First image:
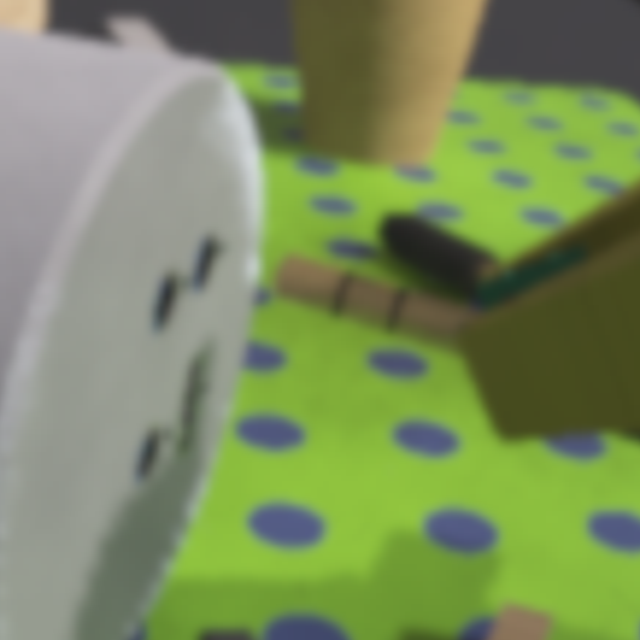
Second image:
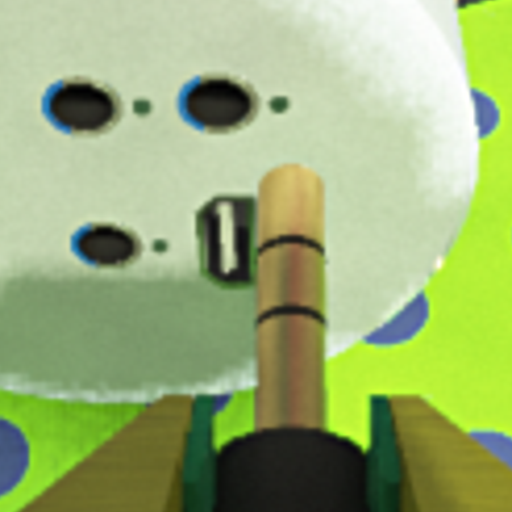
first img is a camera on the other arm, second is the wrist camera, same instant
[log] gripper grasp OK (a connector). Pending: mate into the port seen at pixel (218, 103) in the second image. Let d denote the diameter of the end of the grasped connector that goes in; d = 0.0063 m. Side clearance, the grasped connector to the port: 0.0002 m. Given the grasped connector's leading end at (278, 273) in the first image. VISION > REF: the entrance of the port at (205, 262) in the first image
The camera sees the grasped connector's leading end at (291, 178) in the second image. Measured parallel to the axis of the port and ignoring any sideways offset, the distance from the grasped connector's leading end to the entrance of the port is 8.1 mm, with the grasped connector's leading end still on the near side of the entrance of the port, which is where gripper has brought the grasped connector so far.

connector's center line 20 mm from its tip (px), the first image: (419, 318)
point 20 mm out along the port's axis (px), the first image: (352, 296)
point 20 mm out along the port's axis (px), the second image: (212, 258)
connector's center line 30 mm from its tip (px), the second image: (291, 461)
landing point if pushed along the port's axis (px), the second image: (290, 119)
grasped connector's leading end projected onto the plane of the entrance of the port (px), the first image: (221, 260)
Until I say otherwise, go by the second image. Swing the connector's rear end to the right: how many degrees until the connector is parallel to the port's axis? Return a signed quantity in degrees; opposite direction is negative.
1
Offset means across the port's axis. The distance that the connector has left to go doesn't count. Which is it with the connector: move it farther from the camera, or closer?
Move it closer to the camera, 2.2 mm.
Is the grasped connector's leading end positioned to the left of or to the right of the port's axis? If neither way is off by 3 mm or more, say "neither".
right
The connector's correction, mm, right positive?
-7.3 mm
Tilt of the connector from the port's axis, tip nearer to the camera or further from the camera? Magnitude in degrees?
nearer, 5°
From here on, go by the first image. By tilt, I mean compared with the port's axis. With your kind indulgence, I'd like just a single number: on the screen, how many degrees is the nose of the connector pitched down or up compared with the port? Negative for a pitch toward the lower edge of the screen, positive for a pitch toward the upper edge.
+5°
